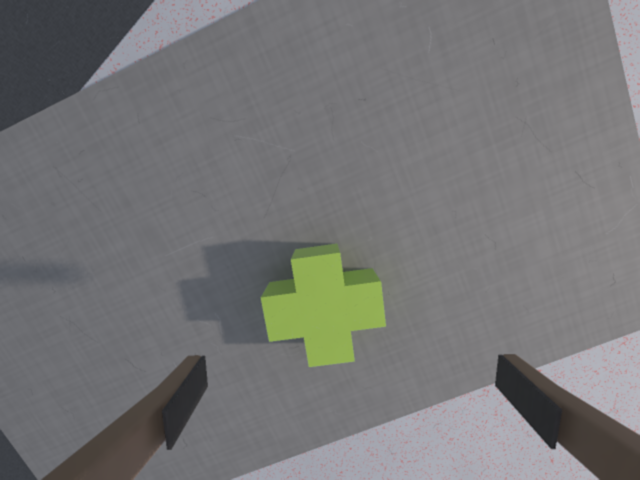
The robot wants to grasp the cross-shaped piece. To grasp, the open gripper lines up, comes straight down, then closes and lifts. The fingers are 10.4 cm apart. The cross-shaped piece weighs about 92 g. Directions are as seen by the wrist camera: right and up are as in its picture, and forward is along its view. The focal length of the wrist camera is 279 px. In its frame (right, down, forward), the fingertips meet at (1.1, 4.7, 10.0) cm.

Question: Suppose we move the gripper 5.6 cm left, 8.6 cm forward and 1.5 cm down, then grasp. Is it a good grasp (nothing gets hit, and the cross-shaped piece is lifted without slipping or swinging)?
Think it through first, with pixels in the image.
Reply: Open fingertips: (175, 332) and (330, 331)
Their height above the table: 2.0 cm
Way in: a finger hits the cross-shaped piece at (332, 330).
Answer: No.

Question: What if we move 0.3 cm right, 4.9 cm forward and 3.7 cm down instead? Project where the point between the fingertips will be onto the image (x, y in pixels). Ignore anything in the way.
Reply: (346, 397)

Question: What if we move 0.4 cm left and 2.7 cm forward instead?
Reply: (336, 343)

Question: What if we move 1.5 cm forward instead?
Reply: (346, 353)

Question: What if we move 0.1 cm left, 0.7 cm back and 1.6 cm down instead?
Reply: (351, 430)

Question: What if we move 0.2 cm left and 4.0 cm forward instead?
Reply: (338, 332)

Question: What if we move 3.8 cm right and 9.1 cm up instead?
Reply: (456, 118)
